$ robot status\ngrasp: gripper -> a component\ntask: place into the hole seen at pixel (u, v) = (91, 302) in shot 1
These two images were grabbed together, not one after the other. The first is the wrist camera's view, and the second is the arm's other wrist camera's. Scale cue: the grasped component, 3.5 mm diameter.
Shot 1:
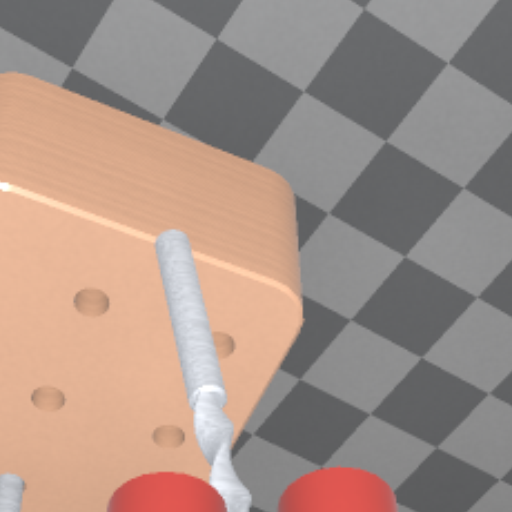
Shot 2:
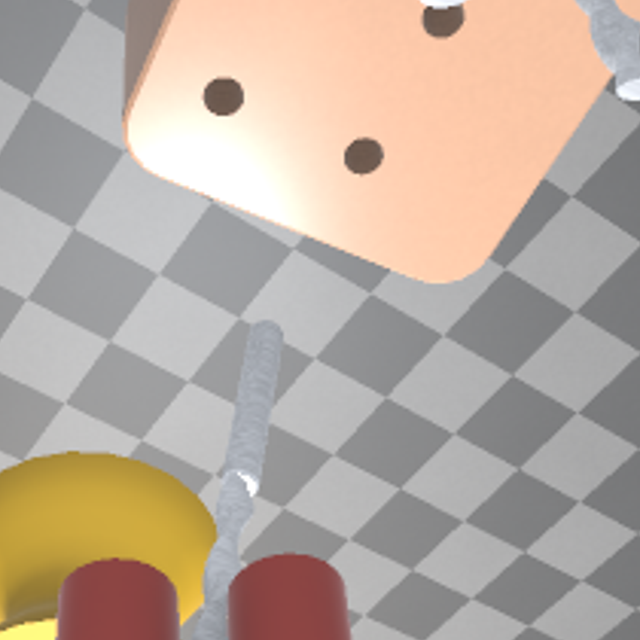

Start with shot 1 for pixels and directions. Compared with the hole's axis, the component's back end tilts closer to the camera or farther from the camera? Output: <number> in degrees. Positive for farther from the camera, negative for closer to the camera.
1

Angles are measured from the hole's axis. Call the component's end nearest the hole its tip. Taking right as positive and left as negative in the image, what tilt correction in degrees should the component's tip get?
9°

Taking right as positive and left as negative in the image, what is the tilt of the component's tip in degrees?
-9°

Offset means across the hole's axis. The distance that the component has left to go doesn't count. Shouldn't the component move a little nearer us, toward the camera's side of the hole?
No

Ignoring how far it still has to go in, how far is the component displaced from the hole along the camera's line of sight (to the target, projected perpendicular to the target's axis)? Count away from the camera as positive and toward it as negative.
-15.2 mm
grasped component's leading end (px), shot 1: [171, 242]
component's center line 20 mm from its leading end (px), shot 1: [201, 372]
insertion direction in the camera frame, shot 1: [-0.04, -0.72, 0.69]
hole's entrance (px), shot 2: [363, 156]
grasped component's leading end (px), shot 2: [266, 333]
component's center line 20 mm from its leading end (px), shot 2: [244, 457]
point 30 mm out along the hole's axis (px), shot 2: [397, 341]
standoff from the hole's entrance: 9.3 mm
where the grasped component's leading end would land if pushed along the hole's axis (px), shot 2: [262, 279]
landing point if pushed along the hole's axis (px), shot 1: [173, 190]

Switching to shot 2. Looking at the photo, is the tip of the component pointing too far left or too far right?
It's pointing too far right.

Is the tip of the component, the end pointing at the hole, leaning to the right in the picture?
Yes
